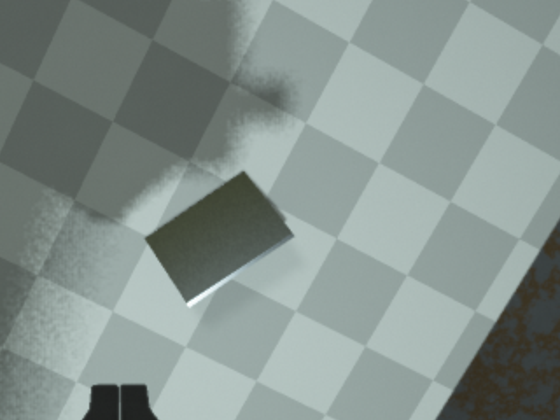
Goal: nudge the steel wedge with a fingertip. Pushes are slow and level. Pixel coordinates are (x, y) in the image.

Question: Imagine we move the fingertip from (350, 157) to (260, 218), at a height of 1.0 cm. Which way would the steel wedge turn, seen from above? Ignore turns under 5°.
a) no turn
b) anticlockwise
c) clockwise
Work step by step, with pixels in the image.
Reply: In the image, it goes mostly left.
The center of mass is at (220, 244).
The push's line passes through the center of mass.
Pushing left, through the center of mass, slides it with almost no turn.
Answer: a
